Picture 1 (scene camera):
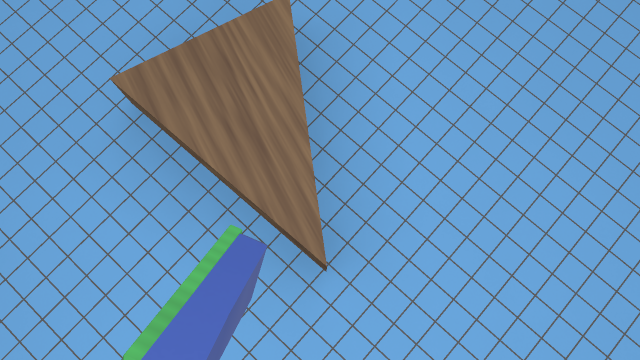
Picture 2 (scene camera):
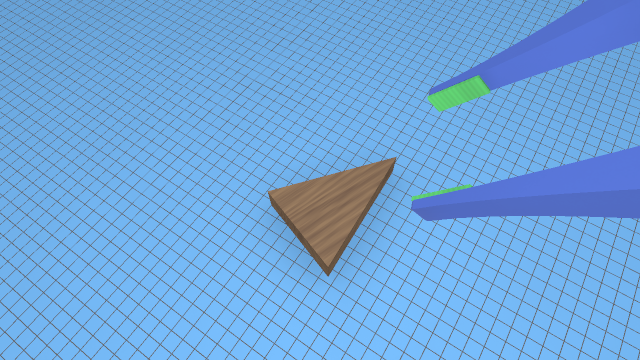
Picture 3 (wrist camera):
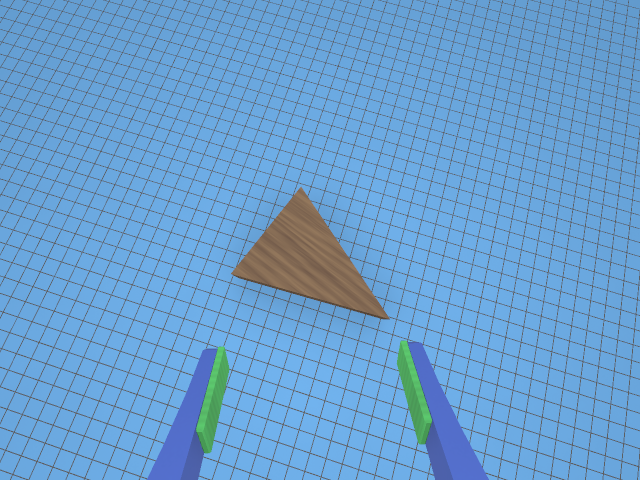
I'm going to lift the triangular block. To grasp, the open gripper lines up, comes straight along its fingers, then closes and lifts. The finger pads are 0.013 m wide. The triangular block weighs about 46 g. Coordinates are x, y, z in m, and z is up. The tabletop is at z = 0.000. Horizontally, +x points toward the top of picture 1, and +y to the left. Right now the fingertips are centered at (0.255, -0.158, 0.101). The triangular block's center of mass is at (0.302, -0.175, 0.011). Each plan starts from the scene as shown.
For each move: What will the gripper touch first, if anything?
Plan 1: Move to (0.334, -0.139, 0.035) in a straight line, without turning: Nothing
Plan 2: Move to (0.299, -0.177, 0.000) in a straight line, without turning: The triangular block
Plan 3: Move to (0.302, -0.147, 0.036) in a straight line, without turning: Nothing
